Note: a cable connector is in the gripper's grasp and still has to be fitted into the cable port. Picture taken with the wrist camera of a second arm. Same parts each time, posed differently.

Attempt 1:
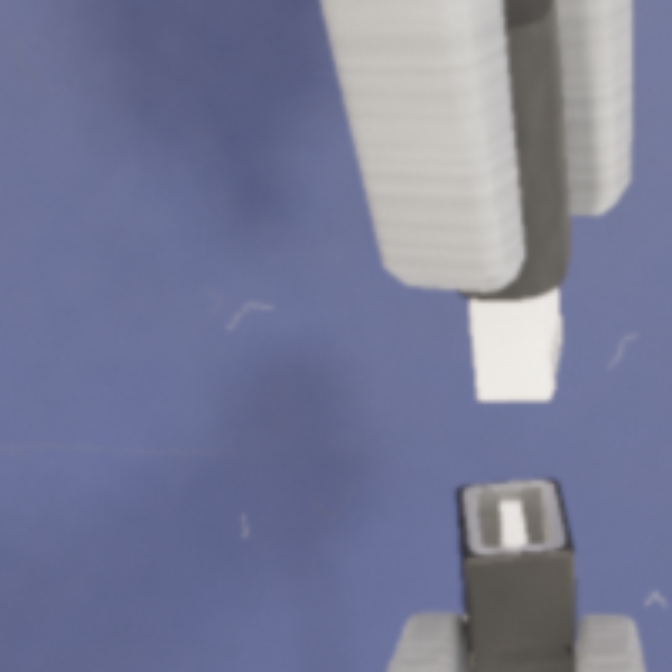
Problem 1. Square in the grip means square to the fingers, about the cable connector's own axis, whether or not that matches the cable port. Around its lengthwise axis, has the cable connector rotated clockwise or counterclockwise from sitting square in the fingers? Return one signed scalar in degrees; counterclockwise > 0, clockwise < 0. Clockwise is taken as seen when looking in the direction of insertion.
+22

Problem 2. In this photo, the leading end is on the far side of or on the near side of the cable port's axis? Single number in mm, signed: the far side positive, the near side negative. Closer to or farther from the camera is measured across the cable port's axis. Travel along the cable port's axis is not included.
-1.7

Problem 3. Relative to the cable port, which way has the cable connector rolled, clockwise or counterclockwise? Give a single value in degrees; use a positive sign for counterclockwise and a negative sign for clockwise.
-11

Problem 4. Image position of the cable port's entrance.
(513, 516)

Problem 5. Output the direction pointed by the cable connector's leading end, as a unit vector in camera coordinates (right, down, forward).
[0.10, 0.80, 0.60]

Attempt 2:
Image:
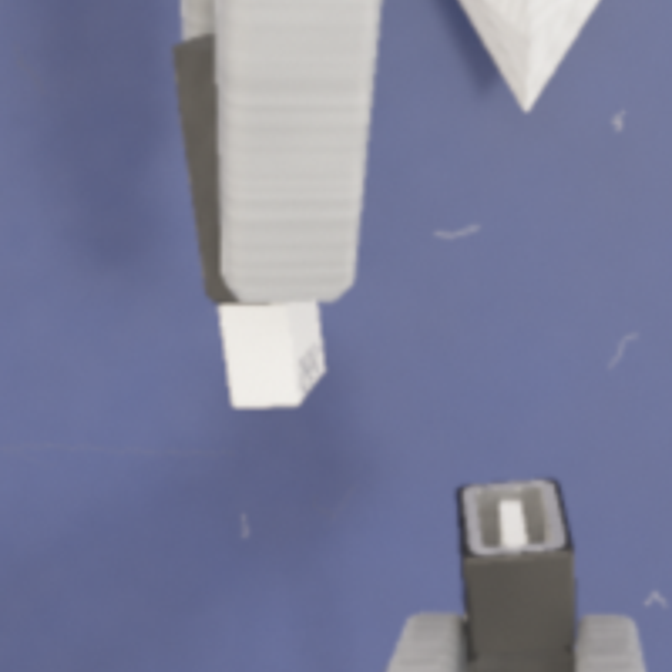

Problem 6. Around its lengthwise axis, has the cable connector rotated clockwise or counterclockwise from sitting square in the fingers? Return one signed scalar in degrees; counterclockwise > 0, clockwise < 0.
-24

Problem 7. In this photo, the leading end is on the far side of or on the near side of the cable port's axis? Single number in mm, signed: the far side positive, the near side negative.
+8.5

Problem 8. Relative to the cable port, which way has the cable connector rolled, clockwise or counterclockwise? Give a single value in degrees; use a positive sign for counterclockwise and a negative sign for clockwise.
-12

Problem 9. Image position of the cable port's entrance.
(513, 516)

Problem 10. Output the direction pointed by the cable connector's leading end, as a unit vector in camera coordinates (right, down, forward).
[0.07, 0.88, 0.46]

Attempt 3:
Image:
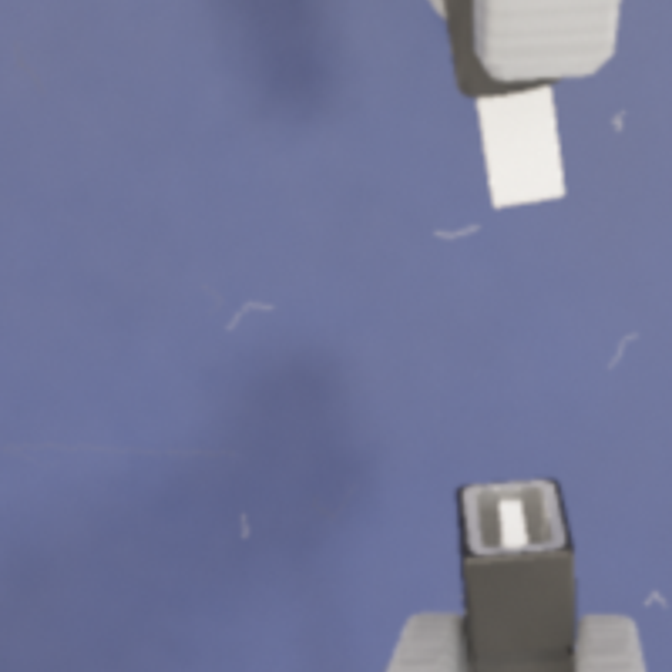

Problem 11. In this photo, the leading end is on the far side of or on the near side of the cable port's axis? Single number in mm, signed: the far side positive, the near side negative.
+14.0

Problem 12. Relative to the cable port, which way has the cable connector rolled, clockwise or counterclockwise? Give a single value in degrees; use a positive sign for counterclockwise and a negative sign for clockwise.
-3

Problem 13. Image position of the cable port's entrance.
(513, 516)

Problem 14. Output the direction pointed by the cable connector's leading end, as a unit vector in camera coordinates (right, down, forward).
[0.17, 0.81, 0.56]

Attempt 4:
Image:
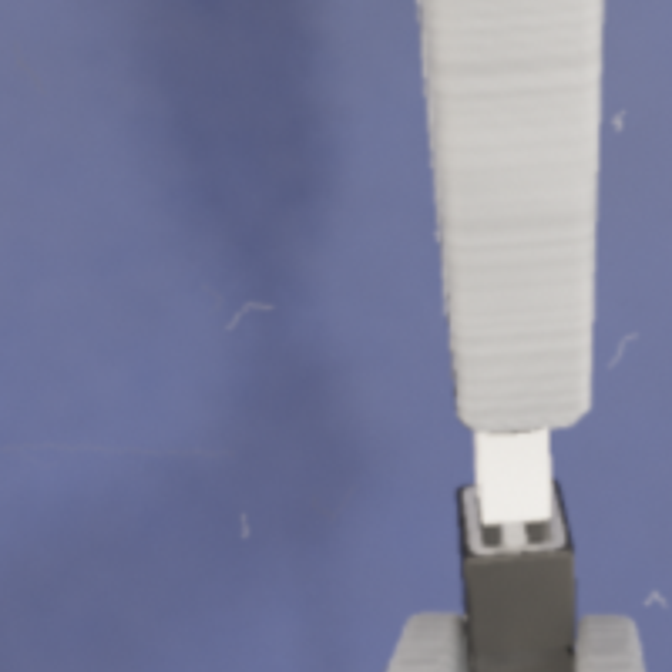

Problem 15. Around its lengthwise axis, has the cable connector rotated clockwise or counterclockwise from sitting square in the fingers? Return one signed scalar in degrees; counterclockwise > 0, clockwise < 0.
0

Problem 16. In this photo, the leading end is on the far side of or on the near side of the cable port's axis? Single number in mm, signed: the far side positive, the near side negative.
0.0

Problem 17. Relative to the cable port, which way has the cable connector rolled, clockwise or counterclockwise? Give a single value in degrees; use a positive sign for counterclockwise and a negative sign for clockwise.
0

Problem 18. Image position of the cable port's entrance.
(513, 516)

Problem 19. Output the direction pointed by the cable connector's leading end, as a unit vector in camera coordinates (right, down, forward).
[0.06, 0.81, 0.59]

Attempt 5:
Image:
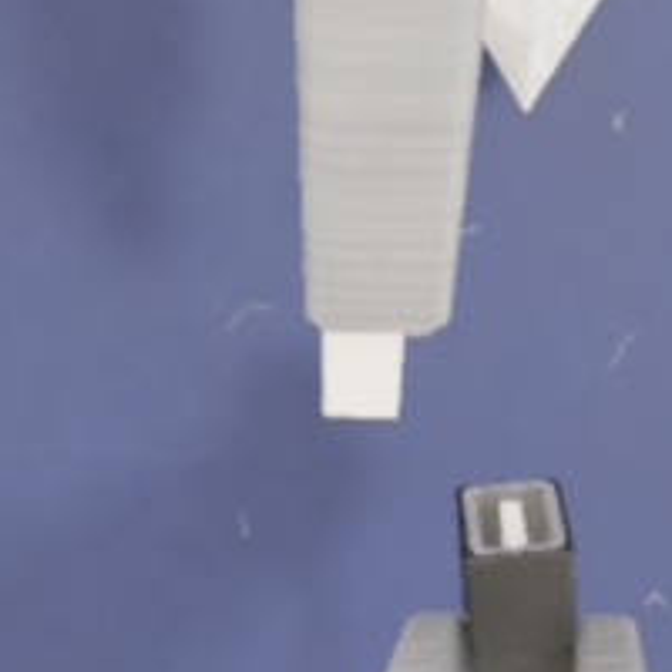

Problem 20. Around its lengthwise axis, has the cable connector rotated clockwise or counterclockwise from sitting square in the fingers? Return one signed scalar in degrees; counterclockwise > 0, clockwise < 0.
0

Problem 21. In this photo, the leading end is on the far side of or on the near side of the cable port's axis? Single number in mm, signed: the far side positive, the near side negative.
-4.5

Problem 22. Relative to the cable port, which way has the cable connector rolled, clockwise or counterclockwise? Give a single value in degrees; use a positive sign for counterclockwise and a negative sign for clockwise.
0

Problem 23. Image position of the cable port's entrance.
(513, 516)

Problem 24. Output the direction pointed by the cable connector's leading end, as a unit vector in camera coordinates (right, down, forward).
[-0.09, 0.72, 0.69]

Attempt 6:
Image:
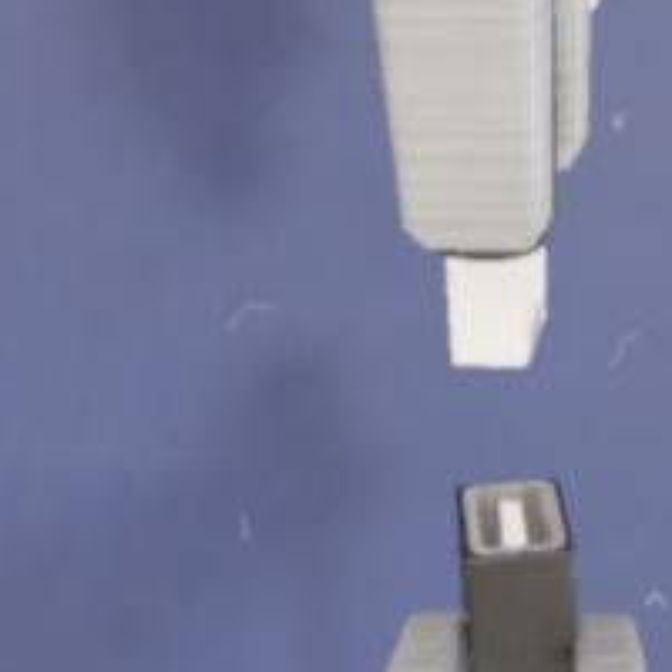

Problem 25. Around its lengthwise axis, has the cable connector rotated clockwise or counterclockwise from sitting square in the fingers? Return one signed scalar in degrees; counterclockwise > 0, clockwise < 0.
0

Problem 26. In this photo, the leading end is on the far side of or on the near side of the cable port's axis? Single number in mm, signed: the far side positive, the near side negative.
-3.8

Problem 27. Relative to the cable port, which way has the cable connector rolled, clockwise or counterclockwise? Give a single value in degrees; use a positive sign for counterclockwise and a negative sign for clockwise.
-15

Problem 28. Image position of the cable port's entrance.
(513, 516)

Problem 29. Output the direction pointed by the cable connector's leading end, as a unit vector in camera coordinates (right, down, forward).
[0.06, 0.81, 0.59]

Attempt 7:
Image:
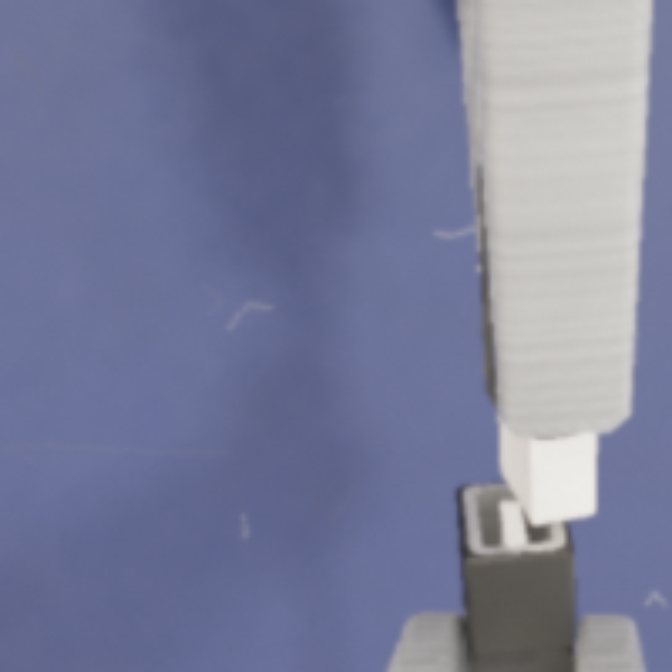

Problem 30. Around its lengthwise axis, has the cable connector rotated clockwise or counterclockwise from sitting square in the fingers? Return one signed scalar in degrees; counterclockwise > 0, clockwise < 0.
+12

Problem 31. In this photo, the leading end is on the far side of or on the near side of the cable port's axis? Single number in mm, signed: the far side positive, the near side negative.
+2.8

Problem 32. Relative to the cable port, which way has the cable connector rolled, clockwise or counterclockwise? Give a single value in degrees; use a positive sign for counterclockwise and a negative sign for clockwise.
+12

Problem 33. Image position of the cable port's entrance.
(513, 516)

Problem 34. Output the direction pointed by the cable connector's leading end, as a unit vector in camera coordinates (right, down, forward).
[0.05, 0.78, 0.63]

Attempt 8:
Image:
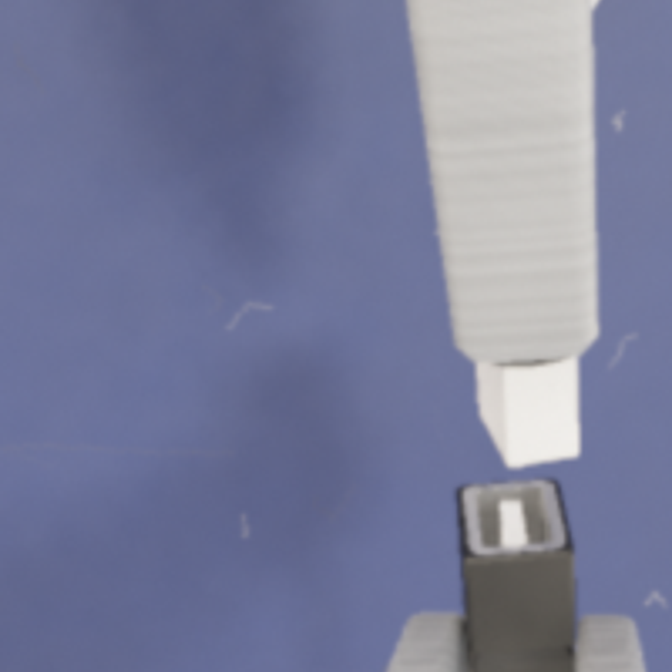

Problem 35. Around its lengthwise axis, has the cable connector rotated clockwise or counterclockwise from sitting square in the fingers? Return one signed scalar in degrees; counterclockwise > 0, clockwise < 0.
+16

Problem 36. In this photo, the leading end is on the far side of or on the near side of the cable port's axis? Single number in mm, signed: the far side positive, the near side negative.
-6.5

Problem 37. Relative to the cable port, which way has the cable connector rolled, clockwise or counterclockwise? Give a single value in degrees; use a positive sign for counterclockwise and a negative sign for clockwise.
+10

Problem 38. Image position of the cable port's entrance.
(513, 516)

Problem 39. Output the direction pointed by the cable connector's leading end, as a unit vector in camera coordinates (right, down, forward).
[0.07, 0.79, 0.61]
